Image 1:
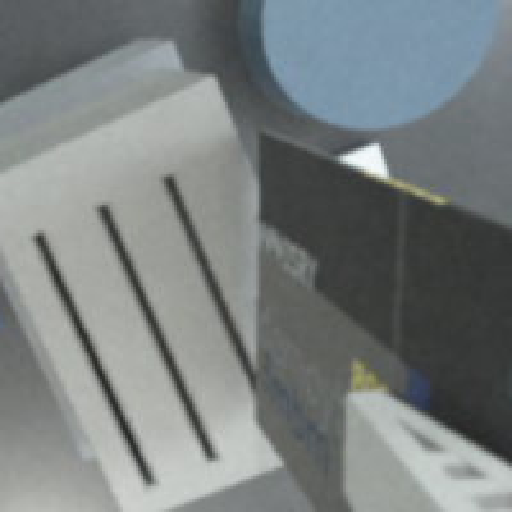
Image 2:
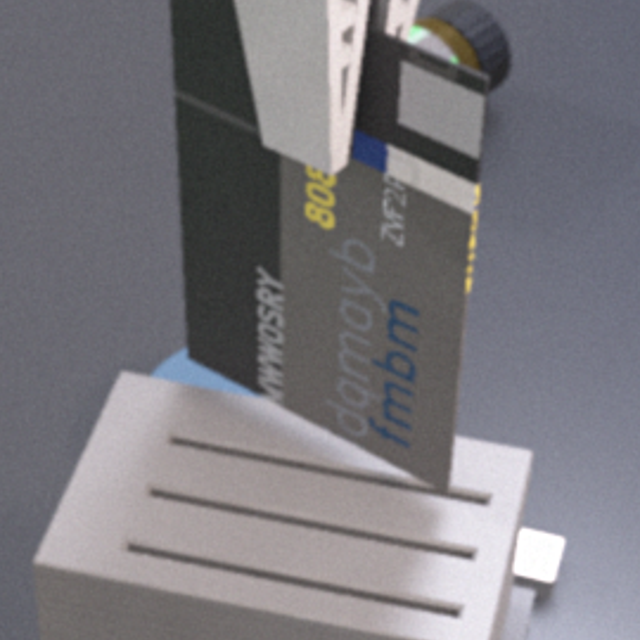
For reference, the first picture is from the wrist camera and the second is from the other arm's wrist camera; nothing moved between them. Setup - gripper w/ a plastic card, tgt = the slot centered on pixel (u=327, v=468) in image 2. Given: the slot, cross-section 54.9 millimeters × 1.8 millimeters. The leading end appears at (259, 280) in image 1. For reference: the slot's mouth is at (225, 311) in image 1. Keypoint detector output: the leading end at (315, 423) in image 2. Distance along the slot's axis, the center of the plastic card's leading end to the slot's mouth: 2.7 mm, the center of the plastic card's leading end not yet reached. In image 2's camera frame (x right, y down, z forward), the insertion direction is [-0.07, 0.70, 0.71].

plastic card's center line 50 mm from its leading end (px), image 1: (368, 384)
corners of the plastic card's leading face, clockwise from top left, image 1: (258, 137), (264, 137), (259, 413), (254, 413)
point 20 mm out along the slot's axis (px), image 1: (261, 346)
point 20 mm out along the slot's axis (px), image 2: (332, 382)
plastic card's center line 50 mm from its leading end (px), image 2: (319, 201)
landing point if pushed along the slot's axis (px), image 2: (314, 435)
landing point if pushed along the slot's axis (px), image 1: (254, 276)

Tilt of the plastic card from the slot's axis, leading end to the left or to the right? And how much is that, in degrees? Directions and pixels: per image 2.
right, 1 degree

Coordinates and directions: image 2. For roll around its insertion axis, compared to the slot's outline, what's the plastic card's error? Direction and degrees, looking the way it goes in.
Clockwise 21°

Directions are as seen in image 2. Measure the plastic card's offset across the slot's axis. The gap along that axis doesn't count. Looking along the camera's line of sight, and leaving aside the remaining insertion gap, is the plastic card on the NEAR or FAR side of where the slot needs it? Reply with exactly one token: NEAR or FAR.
FAR

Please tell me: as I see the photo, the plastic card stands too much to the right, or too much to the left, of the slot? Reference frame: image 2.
Too much to the left

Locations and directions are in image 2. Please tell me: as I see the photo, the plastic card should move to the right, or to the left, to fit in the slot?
To the right

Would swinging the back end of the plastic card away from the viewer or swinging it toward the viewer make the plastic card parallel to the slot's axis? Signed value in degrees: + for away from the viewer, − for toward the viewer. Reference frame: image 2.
3

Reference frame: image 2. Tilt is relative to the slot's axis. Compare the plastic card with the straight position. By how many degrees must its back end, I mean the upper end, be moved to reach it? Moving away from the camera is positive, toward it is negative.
+3°

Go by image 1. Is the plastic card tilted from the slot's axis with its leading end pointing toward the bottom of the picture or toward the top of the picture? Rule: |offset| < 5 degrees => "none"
none
